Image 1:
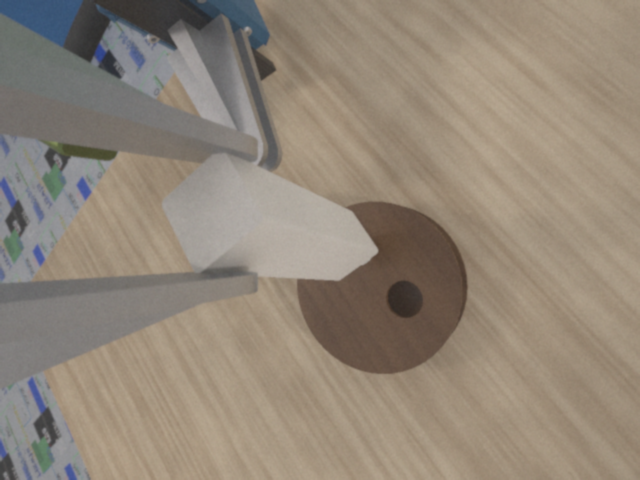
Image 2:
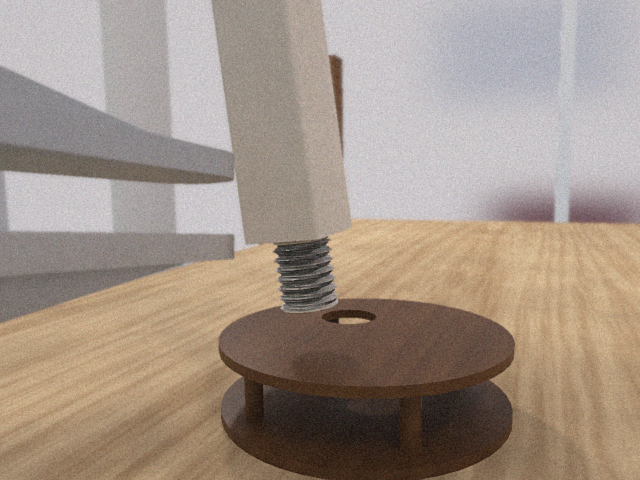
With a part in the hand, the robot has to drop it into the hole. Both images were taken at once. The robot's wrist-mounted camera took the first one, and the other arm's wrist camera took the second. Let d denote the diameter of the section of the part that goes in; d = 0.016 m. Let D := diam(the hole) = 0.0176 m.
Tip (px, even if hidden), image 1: (357, 249)
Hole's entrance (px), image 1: (404, 299)
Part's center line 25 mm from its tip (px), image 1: (339, 244)
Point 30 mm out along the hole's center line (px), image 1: (384, 309)
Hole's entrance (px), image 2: (348, 316)
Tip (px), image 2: (310, 306)
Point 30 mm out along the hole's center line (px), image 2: (348, 223)
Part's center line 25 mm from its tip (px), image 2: (297, 215)
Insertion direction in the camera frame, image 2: [0.01, 0.99, 0.12]
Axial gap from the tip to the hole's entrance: 10 mm
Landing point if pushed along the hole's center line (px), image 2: (310, 343)
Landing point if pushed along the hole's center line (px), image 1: (365, 248)
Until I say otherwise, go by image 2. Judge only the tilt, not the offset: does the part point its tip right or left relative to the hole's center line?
Right
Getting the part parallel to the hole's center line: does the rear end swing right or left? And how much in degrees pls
7 deg right
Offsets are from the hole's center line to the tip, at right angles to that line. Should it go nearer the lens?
No
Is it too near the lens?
Yes
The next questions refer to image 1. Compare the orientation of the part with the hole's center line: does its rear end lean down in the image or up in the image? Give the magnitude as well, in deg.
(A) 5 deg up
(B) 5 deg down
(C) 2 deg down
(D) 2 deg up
A
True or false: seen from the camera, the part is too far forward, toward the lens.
False
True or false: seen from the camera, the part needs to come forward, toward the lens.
True
